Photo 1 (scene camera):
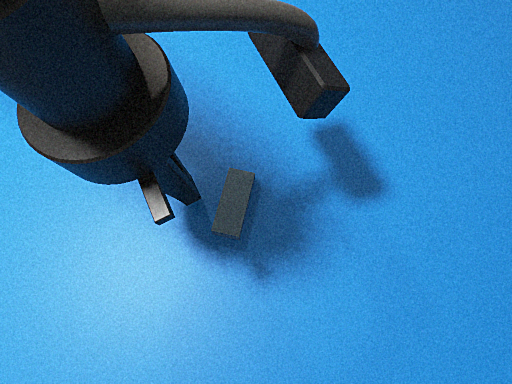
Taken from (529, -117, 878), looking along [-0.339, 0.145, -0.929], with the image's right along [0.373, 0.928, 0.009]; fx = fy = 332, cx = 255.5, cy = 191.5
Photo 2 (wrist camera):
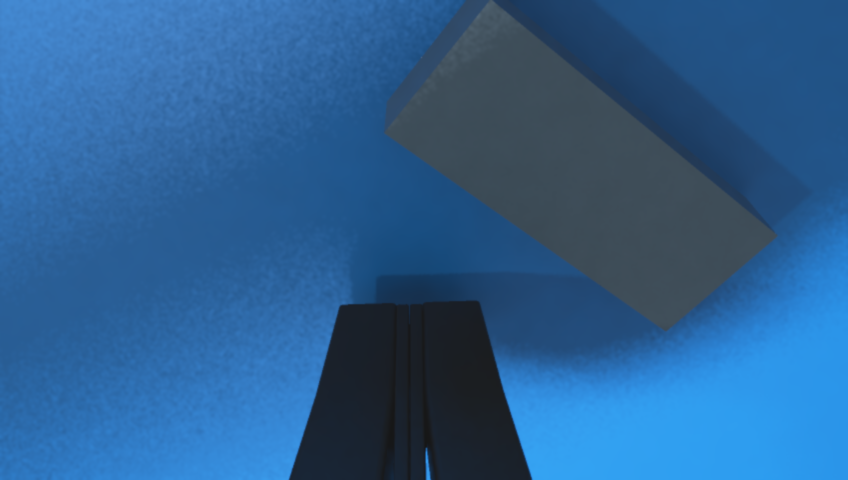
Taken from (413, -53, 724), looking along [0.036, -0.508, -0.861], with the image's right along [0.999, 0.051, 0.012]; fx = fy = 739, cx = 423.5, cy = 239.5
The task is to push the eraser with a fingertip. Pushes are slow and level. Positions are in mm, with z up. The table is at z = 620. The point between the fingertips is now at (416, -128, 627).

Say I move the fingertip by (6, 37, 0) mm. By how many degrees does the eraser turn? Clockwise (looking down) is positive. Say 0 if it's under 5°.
33
